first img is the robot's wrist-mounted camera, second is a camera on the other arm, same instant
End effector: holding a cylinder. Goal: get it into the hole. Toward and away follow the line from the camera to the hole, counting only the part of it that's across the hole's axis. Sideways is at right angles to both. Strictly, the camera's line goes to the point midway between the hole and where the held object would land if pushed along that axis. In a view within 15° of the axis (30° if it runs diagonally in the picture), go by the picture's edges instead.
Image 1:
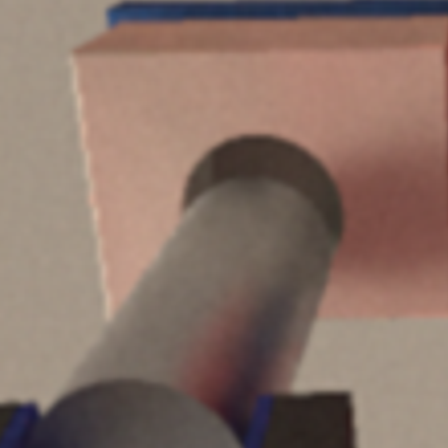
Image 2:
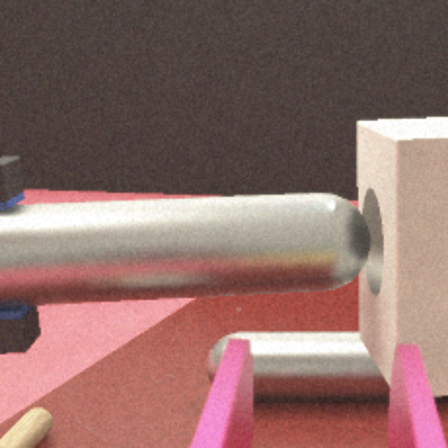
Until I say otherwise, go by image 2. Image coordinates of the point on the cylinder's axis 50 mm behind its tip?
[192, 248]
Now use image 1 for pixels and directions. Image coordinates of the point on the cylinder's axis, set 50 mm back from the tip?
[219, 324]
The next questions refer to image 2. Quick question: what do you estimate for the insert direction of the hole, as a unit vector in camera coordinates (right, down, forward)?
[0.99, -0.07, 0.13]
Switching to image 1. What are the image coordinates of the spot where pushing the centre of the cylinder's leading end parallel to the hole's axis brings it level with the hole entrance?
[265, 233]
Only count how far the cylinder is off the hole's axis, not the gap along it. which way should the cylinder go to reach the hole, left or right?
left
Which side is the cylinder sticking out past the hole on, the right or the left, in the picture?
right
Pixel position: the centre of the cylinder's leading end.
[265, 233]
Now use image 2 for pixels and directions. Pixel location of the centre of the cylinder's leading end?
[369, 240]
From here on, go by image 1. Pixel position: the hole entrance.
[263, 215]
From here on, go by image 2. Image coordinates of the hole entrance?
[372, 241]
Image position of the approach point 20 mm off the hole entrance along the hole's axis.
[301, 245]
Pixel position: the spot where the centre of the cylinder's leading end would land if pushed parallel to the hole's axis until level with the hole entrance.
[369, 240]
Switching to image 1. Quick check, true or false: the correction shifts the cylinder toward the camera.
True
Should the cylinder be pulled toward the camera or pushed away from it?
pulled
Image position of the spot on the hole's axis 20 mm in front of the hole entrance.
[247, 244]
